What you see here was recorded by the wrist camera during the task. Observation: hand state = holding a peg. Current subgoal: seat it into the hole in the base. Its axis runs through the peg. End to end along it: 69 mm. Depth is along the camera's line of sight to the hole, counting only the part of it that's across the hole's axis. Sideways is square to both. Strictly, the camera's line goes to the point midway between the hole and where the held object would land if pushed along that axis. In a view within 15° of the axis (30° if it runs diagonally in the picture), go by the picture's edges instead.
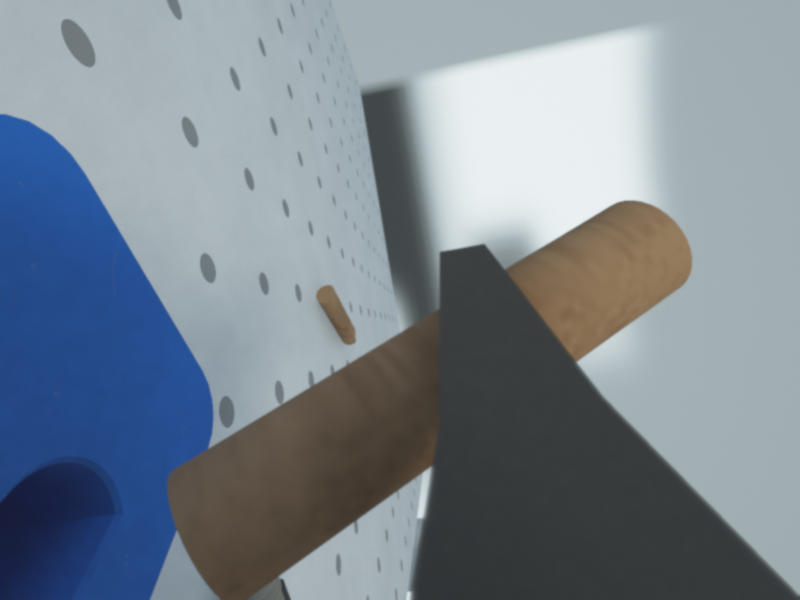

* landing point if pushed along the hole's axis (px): (85, 550)
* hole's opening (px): (61, 548)
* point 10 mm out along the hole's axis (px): (149, 536)
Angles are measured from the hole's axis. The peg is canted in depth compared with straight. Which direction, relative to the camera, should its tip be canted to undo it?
Away from the camera
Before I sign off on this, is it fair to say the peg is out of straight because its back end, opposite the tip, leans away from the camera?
Yes
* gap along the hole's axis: 14.6 mm
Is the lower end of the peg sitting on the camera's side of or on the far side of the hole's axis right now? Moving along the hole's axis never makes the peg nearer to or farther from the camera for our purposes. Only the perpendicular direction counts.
far side
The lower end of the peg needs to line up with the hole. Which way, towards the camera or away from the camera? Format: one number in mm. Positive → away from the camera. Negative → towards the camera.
-3.3
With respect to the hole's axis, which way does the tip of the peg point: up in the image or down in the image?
down
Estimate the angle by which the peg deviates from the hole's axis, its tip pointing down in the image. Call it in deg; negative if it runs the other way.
26
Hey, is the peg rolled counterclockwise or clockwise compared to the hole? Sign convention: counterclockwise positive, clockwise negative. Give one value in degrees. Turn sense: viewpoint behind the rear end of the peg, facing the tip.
0
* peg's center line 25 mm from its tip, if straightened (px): (432, 502)
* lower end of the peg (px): (208, 533)
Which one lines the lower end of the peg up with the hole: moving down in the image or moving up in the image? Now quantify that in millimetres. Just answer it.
0.5 mm up
